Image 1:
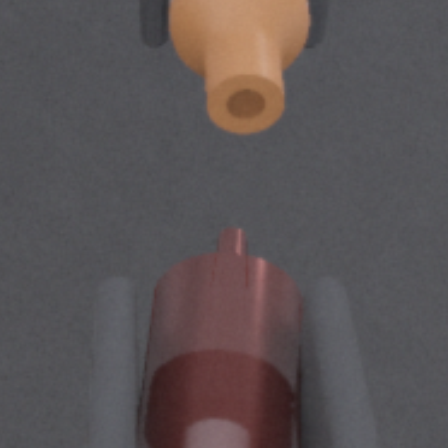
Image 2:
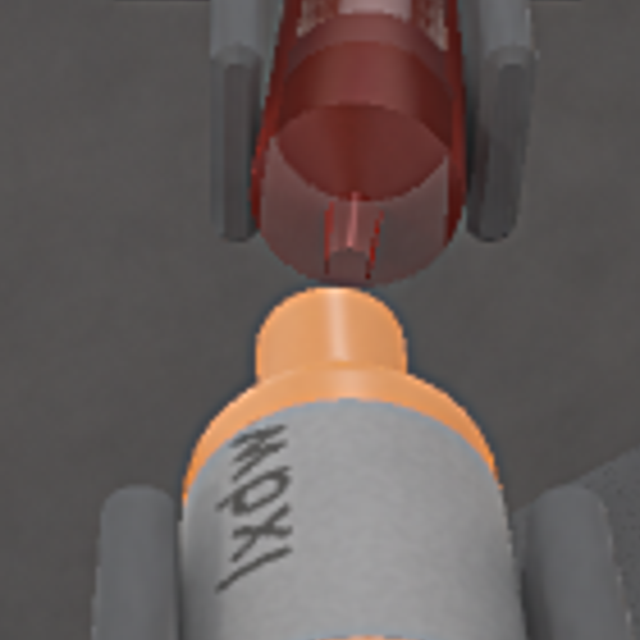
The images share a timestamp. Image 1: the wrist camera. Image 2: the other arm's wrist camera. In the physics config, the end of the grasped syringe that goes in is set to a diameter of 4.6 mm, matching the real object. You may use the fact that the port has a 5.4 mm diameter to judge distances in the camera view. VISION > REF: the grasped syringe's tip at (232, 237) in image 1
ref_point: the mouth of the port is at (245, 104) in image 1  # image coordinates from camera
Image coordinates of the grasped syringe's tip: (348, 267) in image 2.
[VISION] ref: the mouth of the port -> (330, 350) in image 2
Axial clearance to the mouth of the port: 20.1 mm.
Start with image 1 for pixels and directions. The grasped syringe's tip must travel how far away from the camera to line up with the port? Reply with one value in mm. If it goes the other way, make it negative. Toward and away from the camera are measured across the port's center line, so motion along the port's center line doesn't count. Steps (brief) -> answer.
Image 1: tip at (232, 237), port at (245, 104)
Image 2: tip at (348, 267), port at (330, 350)
Let g be the gap along the axis, d the offset away from image 1's camera, and s the offset to the right in image 1
s ≈ -3.0 mm
In image 1 it looks 16.8 mm out along the axis: 0.65 g + 0.76 d + 0.01 s = 16.8
In image 2 it looks 6.6 mm out along the axis: 0.56 g - 0.82 d + 0.16 s = 6.6
Solving: g = 20.0 mm, d = 5.0 mm
=> -5.0
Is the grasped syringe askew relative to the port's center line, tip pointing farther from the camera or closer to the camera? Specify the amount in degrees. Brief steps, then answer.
Tip at (232, 237)
30 mm back along its center line: (218, 432)
If it were straight, that would be at (244, 435)
The difference has a component of 2.8 px closer to the camera
At about 4.98 px/mm, that's 2.8 / 4.98 = 0.6 mm
Its rear end leans asin(0.6 / 30) = 1° that way, so its tip points farther from the camera
=> 1° farther
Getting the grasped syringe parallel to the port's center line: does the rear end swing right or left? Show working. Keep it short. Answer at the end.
Tip at (232, 237)
30 mm back along its center line: (218, 432)
If it were straight, that would be at (244, 435)
The difference has a component of 26.4 px left
At about 9.01 px/mm, that's 26.4 / 9.01 = 2.9 mm
Its rear end leans asin(2.9 / 30) = 6° that way, so its tip points right
=> right
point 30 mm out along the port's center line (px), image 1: (259, 268)
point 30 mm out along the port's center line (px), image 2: (316, 151)
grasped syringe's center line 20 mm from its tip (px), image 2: (361, 148)
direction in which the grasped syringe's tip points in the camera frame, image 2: [-0.10, 0.58, -0.81]
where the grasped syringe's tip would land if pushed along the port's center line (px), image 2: (361, 409)
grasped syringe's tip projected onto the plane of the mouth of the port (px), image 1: (226, 133)
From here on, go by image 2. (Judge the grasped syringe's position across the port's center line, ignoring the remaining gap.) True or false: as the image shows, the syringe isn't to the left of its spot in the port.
True
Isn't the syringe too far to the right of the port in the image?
Yes
